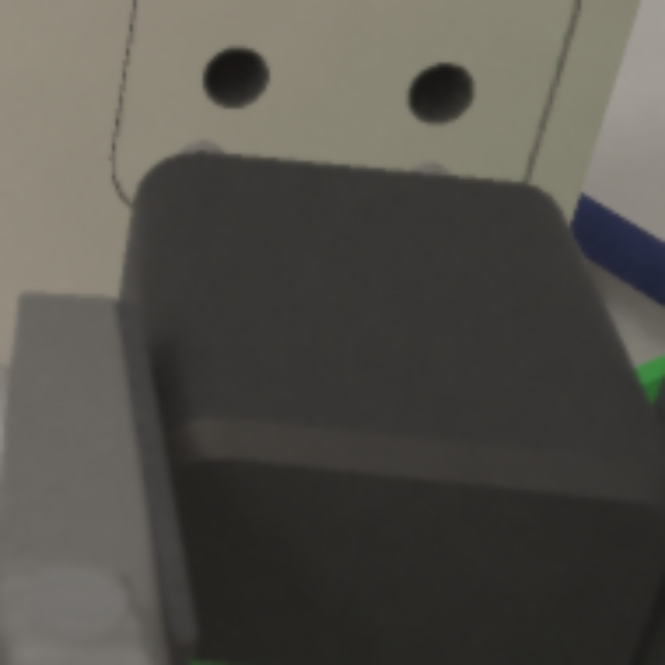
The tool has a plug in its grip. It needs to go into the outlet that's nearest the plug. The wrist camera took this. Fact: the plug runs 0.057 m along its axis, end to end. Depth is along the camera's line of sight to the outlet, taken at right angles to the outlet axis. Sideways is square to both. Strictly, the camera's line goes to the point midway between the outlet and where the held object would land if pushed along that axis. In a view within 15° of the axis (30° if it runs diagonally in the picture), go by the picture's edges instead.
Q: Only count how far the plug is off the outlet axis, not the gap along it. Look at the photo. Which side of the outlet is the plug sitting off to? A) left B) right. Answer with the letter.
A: A

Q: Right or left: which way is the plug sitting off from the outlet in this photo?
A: left

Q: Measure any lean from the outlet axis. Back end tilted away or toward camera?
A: toward

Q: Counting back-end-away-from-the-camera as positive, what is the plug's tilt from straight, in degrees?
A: -3 degrees

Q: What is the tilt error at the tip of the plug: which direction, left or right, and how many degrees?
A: Right, 3°
